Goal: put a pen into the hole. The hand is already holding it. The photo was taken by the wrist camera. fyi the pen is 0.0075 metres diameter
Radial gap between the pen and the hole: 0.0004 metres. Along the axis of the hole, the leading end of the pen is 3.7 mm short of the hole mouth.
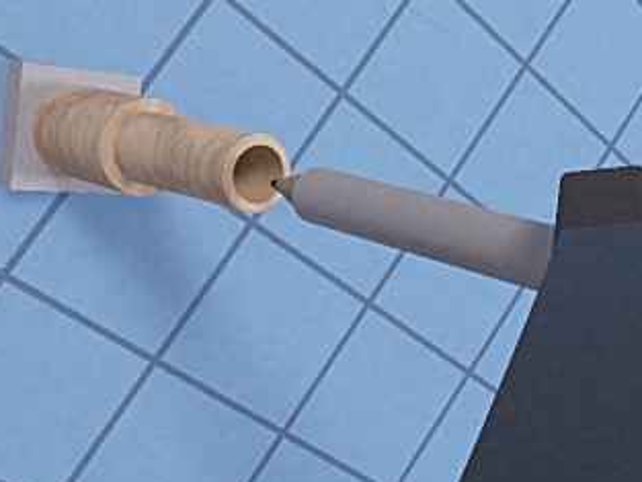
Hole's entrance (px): (258, 174)
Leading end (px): (272, 182)
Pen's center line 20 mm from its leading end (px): (364, 208)
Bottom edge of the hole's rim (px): (251, 203)
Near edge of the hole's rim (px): (233, 168)
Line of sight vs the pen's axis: 35.3 deg
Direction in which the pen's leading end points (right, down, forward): [-0.76, -0.19, 0.62]
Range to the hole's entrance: 17.2 cm
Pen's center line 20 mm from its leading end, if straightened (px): (368, 206)
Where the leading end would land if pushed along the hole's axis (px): (256, 178)
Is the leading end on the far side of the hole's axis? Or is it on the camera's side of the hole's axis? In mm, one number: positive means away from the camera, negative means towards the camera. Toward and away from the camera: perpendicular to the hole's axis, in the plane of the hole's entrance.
-0.2
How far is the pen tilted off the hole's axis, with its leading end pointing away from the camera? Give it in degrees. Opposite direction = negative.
+1.6
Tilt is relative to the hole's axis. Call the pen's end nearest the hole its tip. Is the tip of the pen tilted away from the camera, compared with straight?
Yes
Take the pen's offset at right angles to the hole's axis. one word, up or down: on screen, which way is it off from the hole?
down
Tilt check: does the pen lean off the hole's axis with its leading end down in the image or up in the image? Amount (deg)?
1.1 deg up
